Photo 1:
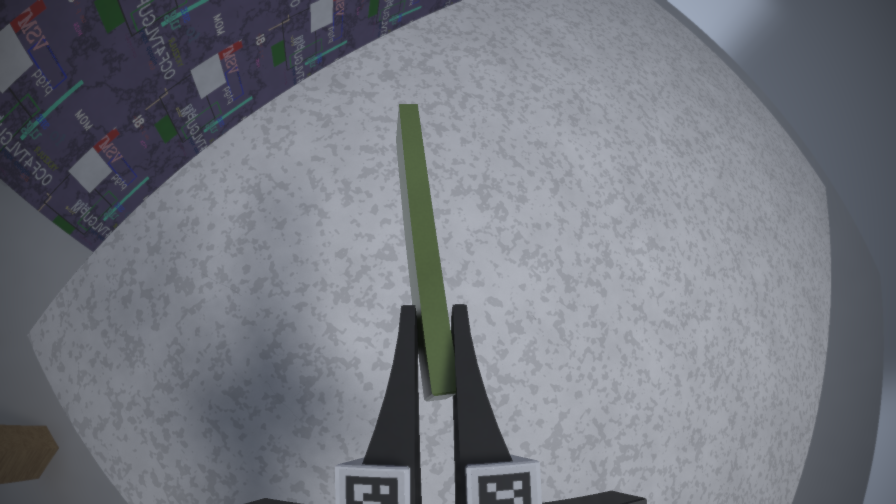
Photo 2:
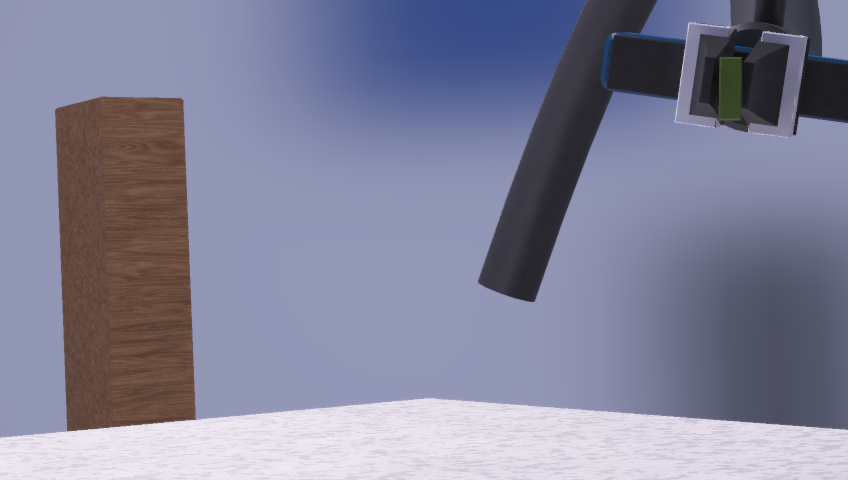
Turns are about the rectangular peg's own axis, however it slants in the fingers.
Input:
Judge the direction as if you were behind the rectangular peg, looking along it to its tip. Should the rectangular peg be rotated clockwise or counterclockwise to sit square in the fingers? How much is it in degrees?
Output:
Counterclockwise, 8 degrees
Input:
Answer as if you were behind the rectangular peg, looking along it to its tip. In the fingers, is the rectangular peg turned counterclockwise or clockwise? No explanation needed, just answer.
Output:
Clockwise
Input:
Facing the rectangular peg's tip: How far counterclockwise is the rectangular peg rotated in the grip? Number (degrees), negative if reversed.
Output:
8
